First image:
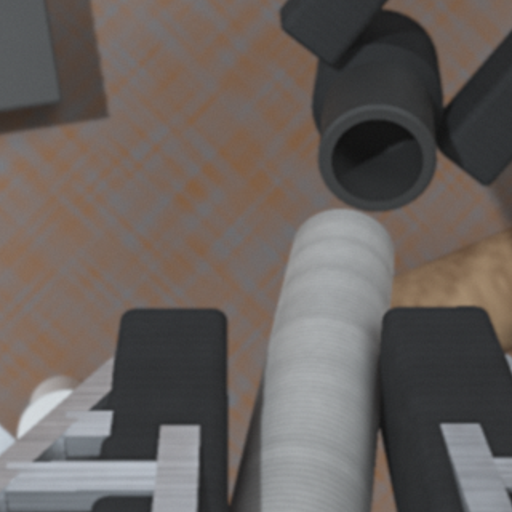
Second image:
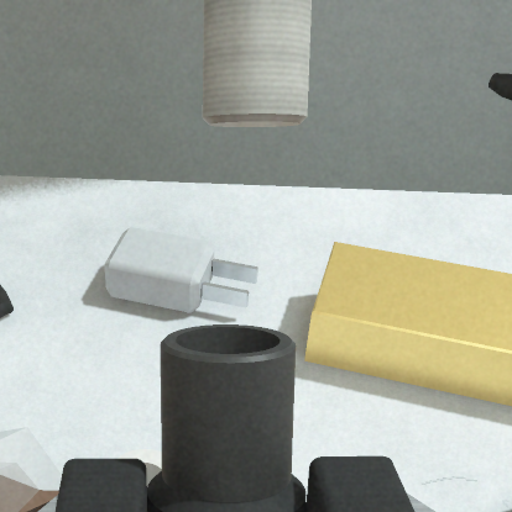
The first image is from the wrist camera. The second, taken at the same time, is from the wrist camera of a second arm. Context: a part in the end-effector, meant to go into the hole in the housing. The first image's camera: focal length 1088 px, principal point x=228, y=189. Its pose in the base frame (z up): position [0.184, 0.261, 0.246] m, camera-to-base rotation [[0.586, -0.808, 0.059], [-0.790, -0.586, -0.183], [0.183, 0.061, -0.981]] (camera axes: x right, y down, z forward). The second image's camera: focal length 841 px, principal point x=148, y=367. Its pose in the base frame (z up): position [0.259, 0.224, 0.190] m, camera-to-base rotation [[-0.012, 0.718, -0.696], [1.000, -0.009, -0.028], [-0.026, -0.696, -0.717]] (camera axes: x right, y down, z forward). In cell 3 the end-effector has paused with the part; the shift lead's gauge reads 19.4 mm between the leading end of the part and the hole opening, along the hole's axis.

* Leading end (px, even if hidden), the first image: x=343, y=250
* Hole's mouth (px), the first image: x=377, y=161
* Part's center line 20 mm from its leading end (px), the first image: x=320, y=391
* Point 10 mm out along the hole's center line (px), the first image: x=376, y=203
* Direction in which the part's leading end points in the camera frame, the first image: [0.18, -0.49, 0.85]
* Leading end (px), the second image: x=254, y=124
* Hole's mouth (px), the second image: x=227, y=339
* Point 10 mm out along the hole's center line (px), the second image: x=228, y=233
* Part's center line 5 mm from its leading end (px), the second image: x=255, y=65
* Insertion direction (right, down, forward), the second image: [0.02, 0.96, 0.29]
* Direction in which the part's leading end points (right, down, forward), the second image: [0.00, 0.98, 0.22]
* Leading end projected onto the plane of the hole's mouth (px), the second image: x=250, y=334
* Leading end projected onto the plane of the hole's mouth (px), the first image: x=349, y=160
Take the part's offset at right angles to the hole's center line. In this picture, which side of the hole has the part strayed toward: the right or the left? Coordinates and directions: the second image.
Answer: It has strayed toward the right.
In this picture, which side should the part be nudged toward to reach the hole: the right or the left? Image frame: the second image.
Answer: It should be nudged toward the left.
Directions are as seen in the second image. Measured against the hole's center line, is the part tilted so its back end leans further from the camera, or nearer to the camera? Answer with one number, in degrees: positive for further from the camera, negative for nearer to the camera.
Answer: 4
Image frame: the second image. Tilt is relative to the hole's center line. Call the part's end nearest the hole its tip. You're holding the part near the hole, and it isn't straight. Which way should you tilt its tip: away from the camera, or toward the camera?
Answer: away
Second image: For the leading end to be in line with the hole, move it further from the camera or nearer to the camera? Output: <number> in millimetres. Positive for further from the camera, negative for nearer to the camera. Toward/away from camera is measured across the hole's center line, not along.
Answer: -2
